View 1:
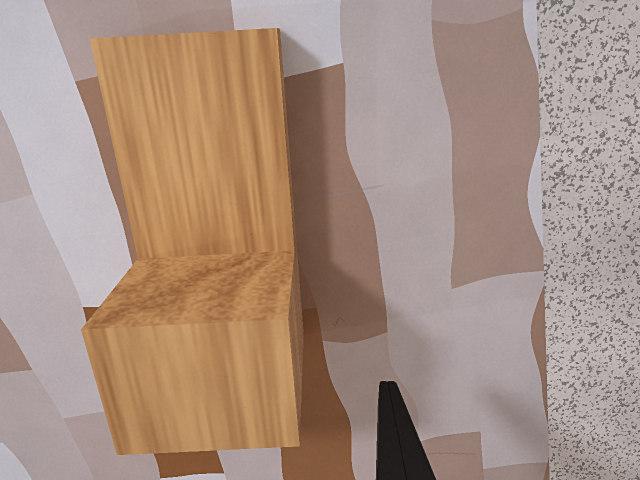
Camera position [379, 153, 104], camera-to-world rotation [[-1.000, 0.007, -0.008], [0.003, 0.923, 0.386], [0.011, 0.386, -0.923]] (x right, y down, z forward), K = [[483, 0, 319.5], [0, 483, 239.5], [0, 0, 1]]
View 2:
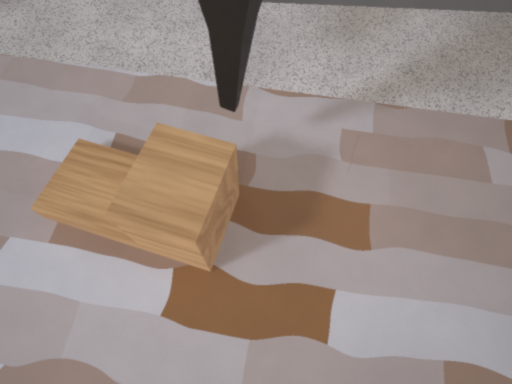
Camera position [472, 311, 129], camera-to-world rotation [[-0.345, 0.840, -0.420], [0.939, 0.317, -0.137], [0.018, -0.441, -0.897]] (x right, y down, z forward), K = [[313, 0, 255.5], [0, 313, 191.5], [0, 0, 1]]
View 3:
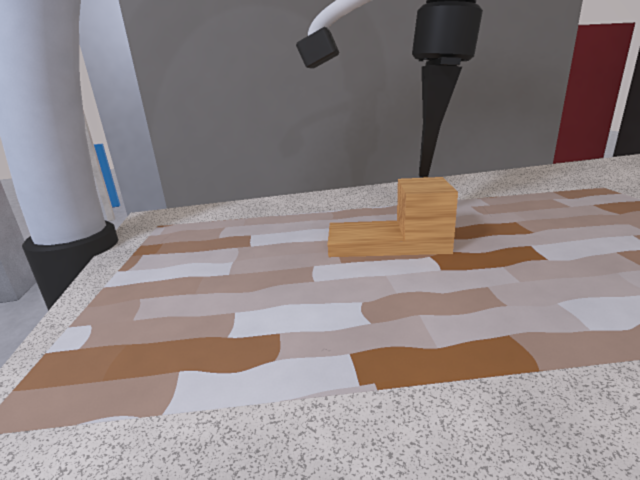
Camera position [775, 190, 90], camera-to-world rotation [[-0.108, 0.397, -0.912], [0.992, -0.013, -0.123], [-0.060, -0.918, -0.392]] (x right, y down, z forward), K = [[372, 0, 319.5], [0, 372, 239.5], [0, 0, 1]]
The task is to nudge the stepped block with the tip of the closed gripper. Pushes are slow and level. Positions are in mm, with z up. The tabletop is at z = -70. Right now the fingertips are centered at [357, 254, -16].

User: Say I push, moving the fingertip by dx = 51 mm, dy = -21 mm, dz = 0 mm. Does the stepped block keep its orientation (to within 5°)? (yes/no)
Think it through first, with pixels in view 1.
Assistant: The push goes from [386, 390] to [215, 334].
In view 1, it goes mostly left.
The center of mass is at [213, 281]. Projected to the push's height, it's at [193, 329].
The push's line passes through the center of mass.
Pushing left, through the center of mass, slides it with almost no turn.
Answer: yes

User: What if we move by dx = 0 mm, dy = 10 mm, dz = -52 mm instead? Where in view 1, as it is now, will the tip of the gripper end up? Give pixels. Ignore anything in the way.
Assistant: [367, 327]

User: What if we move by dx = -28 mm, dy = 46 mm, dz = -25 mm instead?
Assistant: [442, 439]

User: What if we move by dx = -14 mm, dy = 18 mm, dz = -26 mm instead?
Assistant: [411, 380]

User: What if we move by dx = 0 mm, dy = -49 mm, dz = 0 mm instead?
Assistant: [395, 245]
